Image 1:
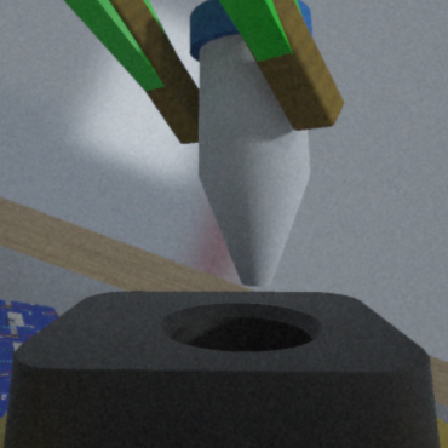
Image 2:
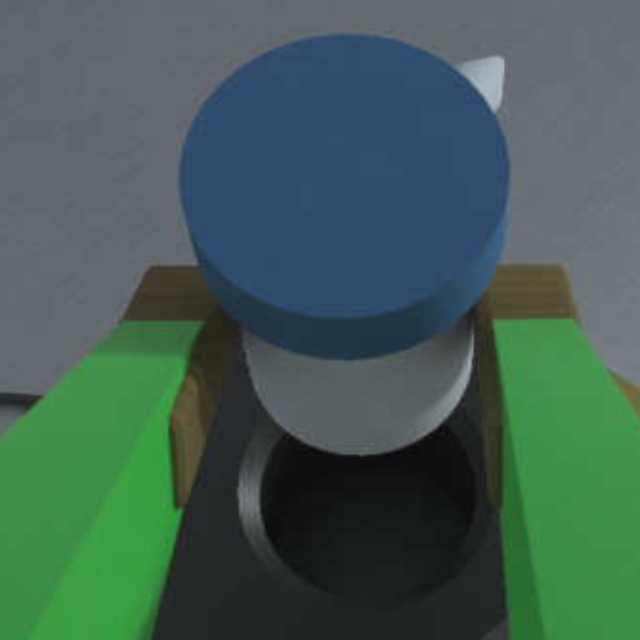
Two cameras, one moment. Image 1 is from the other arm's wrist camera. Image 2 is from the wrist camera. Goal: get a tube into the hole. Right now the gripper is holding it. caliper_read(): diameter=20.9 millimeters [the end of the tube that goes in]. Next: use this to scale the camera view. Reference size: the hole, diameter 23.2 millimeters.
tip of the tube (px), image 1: (256, 283)
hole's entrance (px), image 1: (240, 323)
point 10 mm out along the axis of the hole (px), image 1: (239, 259)
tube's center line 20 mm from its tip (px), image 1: (253, 169)
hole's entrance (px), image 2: (367, 487)
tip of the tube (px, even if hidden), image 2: (367, 429)
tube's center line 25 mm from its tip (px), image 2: (358, 321)
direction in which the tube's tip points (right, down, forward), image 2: [0.00, 0.42, 0.91]
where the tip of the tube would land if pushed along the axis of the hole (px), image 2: (369, 449)
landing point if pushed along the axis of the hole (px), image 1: (257, 318)
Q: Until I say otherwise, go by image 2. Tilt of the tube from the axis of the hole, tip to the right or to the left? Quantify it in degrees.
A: 0°
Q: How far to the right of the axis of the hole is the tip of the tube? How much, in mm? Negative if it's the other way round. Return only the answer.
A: 0.6
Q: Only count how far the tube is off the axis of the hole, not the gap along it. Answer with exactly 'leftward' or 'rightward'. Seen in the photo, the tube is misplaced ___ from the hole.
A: rightward
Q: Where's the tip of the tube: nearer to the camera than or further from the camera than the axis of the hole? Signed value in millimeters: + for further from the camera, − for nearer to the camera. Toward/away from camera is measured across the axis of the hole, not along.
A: 4.3
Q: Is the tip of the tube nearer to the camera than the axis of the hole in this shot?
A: no
